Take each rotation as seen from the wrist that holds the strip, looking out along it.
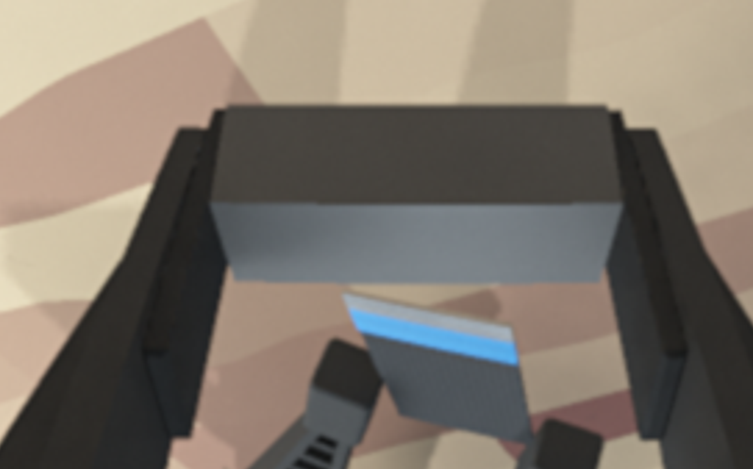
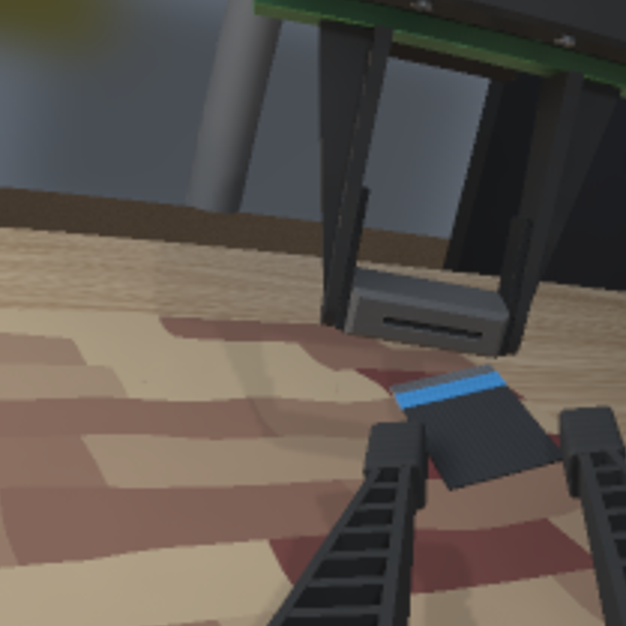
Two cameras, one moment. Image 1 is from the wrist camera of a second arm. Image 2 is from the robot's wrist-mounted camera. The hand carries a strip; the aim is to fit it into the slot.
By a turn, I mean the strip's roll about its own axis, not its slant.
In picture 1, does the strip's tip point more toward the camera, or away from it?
toward

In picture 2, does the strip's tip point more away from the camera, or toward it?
away
